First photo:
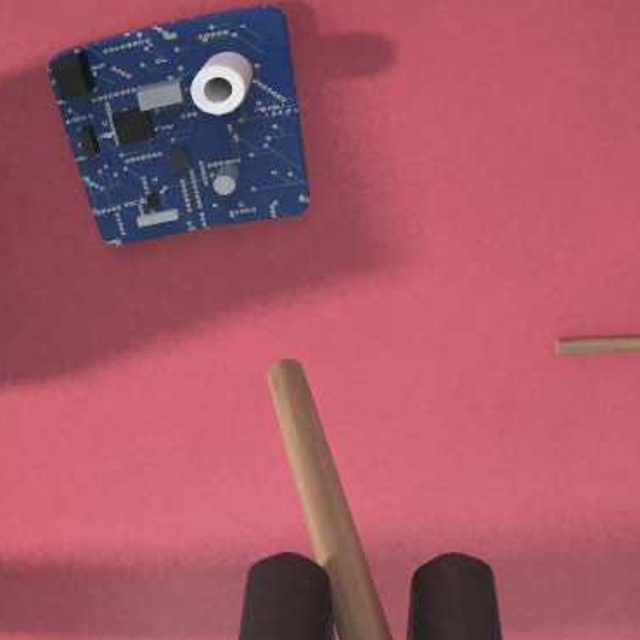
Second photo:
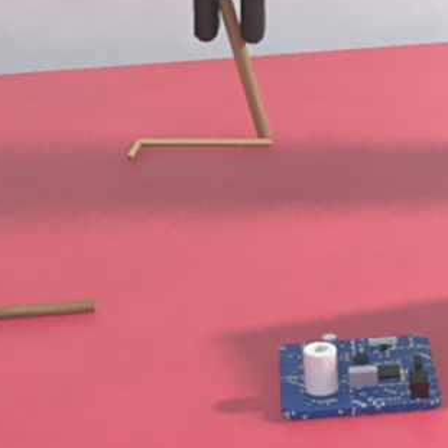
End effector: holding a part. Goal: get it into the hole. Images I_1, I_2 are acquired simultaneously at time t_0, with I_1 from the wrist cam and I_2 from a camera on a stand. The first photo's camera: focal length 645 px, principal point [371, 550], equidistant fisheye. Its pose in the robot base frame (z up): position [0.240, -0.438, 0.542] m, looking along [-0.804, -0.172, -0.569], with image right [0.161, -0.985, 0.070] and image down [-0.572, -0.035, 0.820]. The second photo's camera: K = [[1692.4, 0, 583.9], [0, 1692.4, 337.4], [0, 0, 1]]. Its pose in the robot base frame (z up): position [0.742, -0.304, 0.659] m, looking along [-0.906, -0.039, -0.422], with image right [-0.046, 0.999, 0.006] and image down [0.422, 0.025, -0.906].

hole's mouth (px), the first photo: [218, 90]
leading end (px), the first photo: [285, 372]
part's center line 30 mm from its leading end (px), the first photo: [338, 549]
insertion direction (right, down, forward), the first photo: [-0.07, -0.82, 0.57]
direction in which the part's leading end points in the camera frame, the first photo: [-0.27, -0.80, 0.54]
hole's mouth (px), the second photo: [319, 348]
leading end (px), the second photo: [265, 135]
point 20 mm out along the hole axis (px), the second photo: [315, 297]
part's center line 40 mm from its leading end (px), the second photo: [232, 25]
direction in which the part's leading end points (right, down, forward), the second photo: [0.20, 0.88, 0.43]
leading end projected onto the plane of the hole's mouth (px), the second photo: [279, 324]
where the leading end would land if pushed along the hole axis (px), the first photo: [296, 174]

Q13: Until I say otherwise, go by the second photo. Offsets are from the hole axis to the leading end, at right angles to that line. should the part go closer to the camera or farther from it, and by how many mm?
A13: closer to the camera, 23 mm

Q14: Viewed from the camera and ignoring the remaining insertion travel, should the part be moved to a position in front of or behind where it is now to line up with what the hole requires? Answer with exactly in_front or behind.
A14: in_front

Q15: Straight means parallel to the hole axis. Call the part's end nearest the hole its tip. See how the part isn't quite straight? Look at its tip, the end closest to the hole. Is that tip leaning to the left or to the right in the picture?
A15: Right

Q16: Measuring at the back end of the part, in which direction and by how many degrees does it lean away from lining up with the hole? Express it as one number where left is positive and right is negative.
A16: +11.6°

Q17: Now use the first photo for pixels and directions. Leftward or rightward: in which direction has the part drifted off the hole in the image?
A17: Rightward

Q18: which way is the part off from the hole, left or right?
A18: right

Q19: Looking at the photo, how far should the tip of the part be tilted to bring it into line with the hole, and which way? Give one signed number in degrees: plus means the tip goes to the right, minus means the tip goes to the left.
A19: 11.3°
